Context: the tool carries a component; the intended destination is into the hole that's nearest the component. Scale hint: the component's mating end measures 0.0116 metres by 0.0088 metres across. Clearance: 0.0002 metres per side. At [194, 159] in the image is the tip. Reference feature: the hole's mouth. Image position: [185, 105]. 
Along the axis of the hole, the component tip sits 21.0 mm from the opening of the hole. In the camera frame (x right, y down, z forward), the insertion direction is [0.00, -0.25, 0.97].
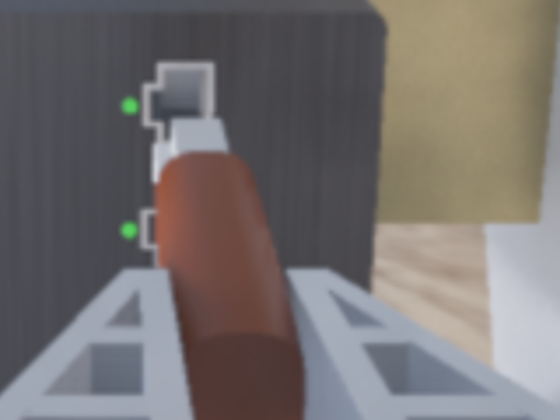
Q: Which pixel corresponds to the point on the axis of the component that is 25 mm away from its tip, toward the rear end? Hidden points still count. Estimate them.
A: [210, 243]

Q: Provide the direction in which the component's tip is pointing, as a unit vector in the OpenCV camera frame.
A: [0.00, -0.24, 0.97]

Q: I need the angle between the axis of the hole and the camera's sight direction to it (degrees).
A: 21

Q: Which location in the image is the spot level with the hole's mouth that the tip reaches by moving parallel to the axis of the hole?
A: [185, 105]

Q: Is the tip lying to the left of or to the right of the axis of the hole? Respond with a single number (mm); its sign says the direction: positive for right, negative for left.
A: 0.0

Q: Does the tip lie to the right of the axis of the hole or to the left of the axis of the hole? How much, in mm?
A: 0.0 mm

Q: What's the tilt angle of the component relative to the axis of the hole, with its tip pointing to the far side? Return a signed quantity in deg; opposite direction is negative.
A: 0

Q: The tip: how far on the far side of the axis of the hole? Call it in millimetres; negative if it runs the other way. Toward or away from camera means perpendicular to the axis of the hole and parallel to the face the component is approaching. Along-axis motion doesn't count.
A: 0.0

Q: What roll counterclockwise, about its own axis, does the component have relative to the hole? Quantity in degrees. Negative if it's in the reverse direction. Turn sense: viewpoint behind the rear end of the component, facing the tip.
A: 0
